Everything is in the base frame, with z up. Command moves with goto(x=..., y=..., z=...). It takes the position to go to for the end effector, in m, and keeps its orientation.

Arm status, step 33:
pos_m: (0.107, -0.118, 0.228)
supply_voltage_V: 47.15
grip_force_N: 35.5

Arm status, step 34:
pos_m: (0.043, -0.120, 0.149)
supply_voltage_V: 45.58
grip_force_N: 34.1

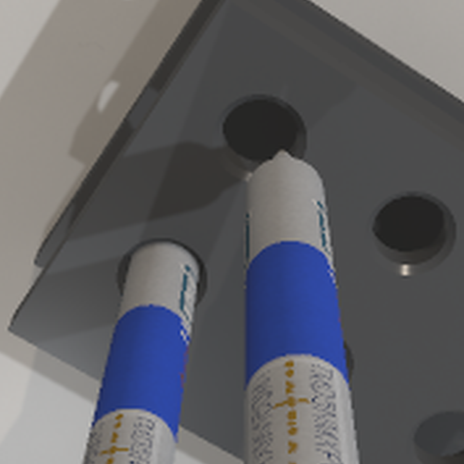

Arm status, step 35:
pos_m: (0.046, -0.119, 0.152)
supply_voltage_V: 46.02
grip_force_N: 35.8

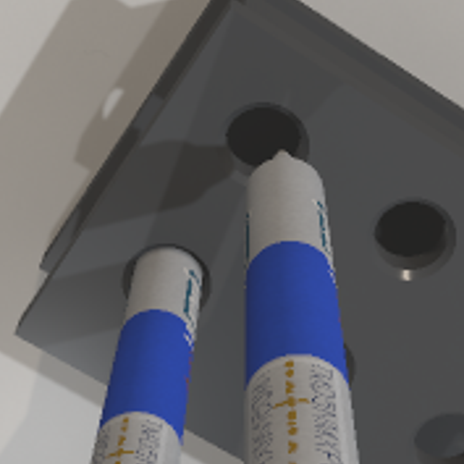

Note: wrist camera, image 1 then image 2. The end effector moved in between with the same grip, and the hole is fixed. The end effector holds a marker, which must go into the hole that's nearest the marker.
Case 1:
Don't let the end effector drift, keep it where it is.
goto(x=0.046, y=-0.119, z=0.152)
